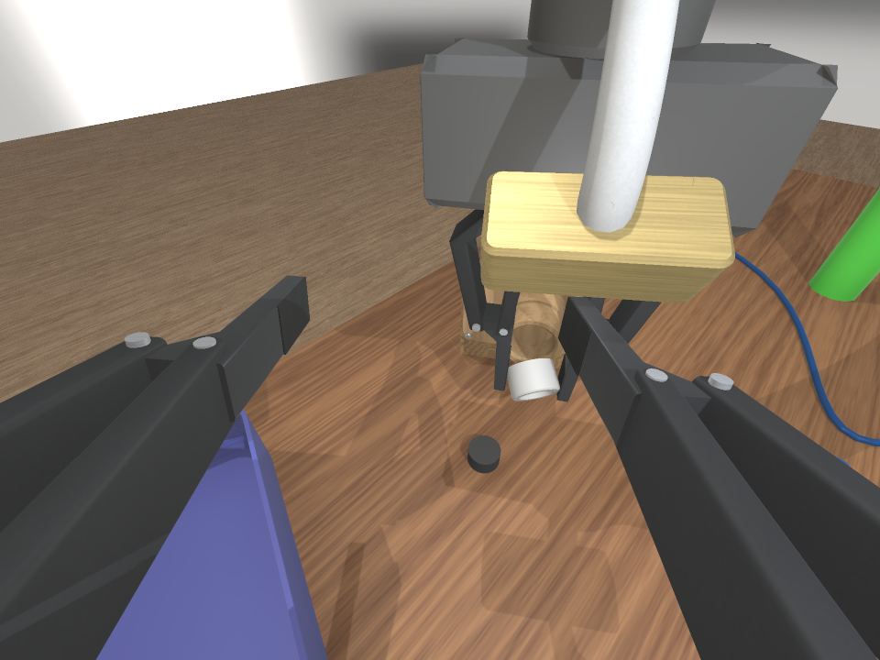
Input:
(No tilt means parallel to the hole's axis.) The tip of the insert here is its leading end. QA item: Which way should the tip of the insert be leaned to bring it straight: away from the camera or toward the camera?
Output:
The tip should be leaned 29° away from the camera.

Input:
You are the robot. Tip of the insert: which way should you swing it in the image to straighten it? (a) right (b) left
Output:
a

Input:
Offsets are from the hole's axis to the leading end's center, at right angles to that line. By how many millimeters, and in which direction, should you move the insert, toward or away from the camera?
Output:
4 mm toward the camera

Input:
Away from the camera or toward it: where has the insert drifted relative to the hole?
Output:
Away from it

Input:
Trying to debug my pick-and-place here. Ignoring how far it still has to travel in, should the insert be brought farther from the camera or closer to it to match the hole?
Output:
Closer
